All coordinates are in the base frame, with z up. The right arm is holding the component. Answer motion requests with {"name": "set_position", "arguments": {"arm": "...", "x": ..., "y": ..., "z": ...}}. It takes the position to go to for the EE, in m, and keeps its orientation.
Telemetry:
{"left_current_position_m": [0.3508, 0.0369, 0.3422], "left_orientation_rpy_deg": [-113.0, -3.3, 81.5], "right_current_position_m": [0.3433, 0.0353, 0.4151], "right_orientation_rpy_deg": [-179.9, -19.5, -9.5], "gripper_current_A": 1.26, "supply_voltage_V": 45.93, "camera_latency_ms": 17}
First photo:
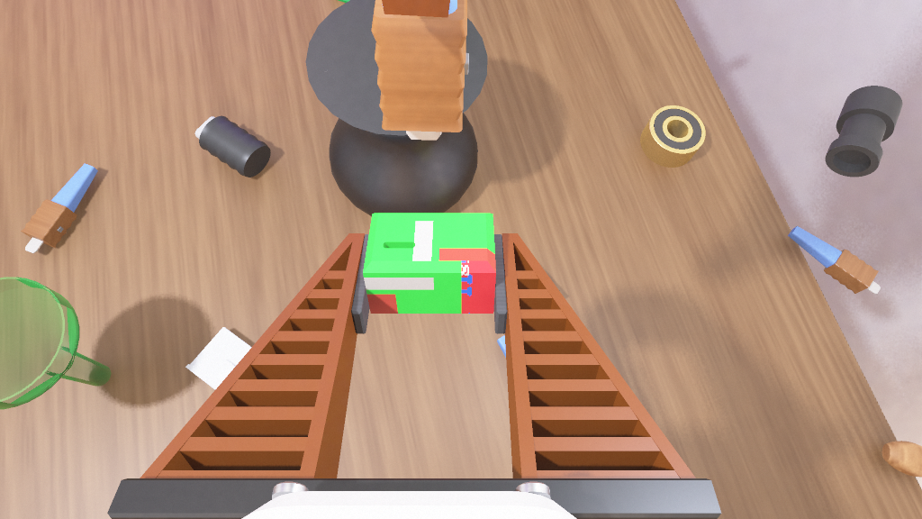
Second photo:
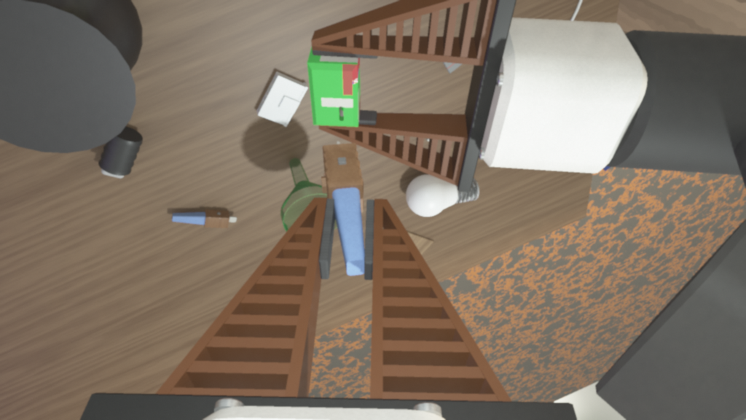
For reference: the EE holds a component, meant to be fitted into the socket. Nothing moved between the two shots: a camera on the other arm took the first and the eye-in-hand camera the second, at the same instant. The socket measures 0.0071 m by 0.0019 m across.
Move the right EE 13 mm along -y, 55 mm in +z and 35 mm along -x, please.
{"name": "set_position", "arguments": {"arm": "right", "x": 0.3083, "y": 0.0223, "z": 0.4701}}
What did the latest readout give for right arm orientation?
[-179.9, -19.5, -9.5]
